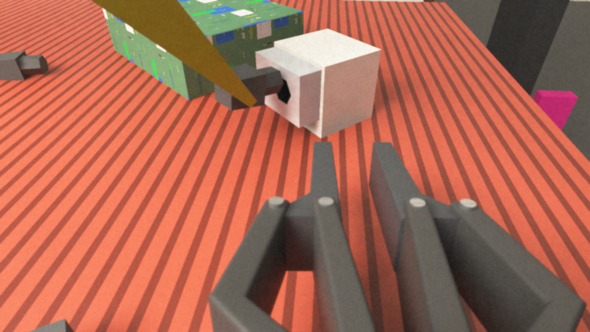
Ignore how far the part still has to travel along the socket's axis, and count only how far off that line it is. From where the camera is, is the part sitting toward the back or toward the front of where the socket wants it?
front
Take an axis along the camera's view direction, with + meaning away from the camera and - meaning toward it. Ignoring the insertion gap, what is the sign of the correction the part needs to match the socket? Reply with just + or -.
+
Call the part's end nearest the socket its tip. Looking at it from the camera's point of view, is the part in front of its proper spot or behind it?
front
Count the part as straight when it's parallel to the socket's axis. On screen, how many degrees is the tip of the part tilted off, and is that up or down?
3.1°, down
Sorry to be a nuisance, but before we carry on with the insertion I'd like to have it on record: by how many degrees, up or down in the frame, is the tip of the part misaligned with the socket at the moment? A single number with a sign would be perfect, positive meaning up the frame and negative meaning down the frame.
-3.1°
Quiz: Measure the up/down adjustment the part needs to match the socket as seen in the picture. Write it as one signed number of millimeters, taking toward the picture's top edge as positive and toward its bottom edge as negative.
-7.0 mm
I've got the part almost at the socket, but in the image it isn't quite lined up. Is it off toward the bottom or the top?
top
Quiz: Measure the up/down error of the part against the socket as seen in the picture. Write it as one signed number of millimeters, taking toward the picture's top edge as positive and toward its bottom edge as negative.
+7.0 mm
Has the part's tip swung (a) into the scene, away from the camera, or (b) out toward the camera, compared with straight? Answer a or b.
a
